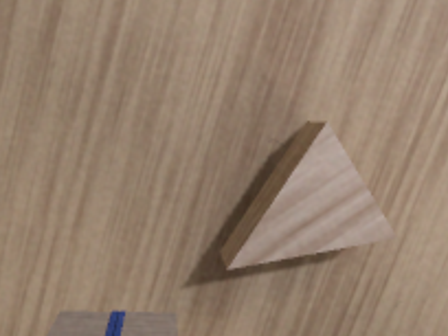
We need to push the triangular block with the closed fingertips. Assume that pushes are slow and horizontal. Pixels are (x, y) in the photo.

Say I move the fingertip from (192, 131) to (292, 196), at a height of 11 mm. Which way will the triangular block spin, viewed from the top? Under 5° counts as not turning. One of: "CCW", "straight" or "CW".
straight

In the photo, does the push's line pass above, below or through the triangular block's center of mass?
Through it

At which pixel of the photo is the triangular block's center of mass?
(306, 205)

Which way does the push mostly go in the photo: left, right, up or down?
right
